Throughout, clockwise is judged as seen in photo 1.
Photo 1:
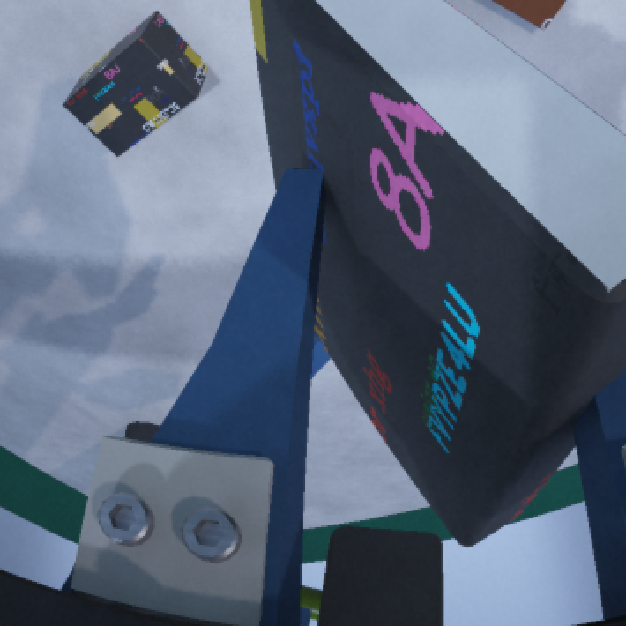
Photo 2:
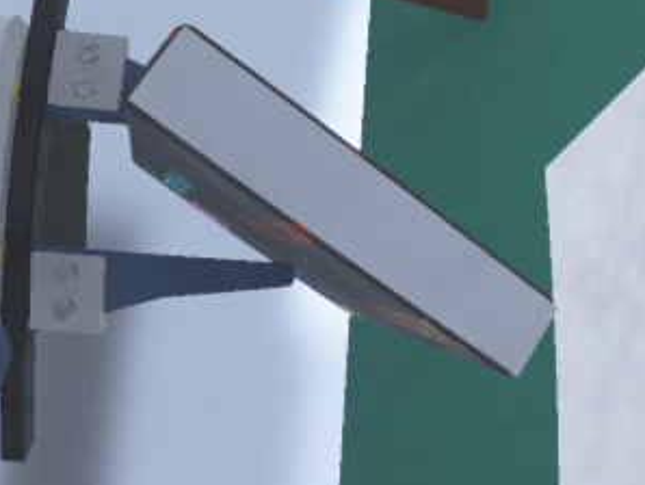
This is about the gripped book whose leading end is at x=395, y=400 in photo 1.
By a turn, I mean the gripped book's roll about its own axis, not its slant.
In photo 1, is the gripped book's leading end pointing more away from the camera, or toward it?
away

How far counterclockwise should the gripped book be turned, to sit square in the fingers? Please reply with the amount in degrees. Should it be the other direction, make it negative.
-31
